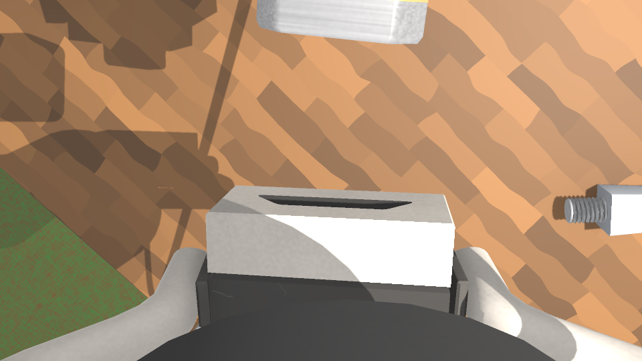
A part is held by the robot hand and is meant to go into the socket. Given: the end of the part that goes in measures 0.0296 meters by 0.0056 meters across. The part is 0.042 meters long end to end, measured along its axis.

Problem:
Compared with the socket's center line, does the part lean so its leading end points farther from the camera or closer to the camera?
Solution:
Farther
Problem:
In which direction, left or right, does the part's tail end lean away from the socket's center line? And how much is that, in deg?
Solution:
Right, 4°
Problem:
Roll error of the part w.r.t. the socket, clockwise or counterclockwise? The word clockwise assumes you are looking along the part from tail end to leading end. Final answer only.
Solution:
Clockwise
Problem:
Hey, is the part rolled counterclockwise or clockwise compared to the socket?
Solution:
Clockwise
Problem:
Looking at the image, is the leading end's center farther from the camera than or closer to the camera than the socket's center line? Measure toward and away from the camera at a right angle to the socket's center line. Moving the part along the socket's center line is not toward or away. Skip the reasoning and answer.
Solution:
Closer
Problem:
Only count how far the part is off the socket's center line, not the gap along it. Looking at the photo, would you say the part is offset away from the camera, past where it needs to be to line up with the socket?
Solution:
No
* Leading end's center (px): [335, 36]
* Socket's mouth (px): [332, 202]
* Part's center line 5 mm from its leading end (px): [338, 6]
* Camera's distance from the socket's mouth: 11.2 cm
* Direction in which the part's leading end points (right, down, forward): [-0.08, 0.94, 0.34]
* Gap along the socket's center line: 31 mm
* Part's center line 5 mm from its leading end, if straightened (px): [336, 6]
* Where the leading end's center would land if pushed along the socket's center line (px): [332, 208]
